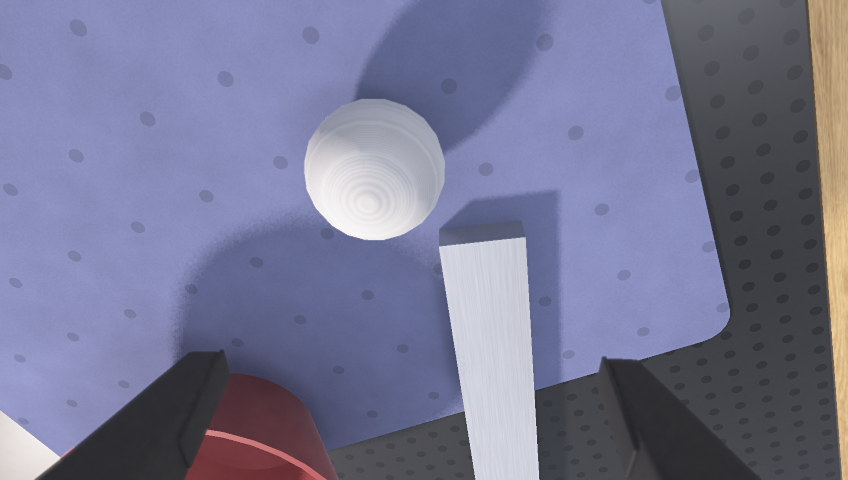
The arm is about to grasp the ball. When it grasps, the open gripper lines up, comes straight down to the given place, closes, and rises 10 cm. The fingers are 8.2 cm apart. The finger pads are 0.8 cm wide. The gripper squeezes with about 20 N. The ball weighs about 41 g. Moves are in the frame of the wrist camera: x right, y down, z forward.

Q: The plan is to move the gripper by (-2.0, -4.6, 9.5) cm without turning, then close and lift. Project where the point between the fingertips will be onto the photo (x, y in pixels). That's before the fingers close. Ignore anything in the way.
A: (367, 194)

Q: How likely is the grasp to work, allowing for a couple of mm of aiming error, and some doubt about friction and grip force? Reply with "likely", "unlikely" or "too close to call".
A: too close to call

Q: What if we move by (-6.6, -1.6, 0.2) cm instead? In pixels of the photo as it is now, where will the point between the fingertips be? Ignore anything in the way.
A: (117, 291)

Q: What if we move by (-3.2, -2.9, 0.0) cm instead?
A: (267, 236)

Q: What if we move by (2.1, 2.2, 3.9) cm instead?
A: (487, 409)

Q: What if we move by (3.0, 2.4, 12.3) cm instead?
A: (486, 357)
